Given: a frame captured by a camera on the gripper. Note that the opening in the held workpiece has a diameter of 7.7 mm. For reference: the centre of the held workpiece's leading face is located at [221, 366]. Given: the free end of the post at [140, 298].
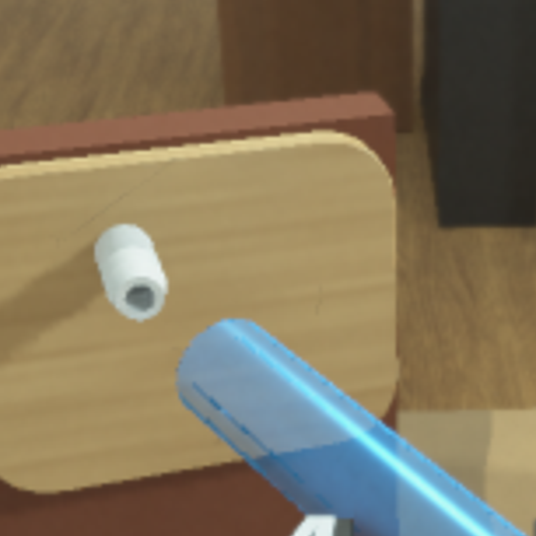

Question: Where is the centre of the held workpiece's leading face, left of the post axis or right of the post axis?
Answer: right

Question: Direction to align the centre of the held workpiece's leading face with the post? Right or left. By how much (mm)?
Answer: left, 6 mm

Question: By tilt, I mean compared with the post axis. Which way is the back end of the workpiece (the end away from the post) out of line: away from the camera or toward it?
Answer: Away from the camera

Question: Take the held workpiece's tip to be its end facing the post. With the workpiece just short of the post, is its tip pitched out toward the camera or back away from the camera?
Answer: Out toward the camera

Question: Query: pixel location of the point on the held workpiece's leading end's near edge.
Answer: [209, 324]

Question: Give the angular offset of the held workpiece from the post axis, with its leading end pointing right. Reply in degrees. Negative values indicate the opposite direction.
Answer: -18.9

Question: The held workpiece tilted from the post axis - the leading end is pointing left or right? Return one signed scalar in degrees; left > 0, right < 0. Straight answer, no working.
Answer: 18.9

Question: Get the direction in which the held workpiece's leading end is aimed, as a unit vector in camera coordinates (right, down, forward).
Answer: [-0.63, -0.48, 0.60]

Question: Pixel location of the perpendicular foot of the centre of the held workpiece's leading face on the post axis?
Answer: [164, 364]

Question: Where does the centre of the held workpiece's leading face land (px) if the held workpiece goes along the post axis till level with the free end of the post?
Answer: [194, 300]

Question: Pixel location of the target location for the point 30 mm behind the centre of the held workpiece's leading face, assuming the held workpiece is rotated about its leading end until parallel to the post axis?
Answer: [284, 515]

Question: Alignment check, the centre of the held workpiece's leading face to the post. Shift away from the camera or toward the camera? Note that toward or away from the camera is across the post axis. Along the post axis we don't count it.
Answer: toward

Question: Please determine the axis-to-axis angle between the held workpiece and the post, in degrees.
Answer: 21.0 degrees
